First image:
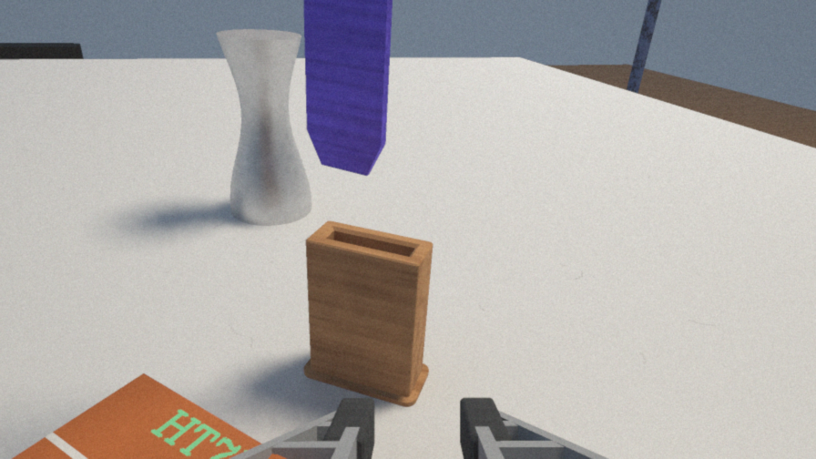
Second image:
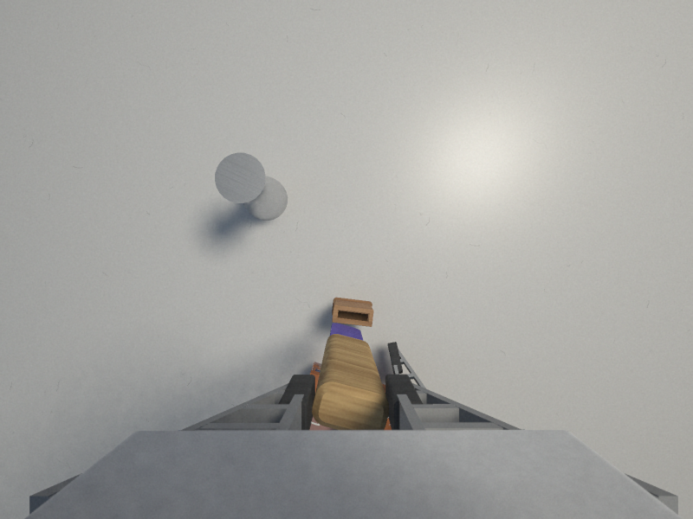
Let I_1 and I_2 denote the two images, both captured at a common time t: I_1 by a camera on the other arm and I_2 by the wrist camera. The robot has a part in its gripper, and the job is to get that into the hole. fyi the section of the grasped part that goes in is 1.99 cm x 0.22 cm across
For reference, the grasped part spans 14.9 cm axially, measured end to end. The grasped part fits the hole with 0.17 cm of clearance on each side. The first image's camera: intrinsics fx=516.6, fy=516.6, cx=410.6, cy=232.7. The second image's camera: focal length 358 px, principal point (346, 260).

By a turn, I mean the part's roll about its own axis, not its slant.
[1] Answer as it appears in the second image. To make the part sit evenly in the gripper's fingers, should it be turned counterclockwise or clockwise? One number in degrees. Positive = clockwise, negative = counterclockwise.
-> -15
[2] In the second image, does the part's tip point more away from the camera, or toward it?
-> away
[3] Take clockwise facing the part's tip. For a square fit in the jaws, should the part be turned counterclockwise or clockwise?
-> clockwise
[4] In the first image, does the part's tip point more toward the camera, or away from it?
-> away
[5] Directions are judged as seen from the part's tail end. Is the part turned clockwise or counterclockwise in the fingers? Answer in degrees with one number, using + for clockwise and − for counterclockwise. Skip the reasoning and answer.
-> 15
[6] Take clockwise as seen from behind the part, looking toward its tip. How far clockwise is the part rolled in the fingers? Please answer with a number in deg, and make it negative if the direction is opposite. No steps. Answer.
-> 15
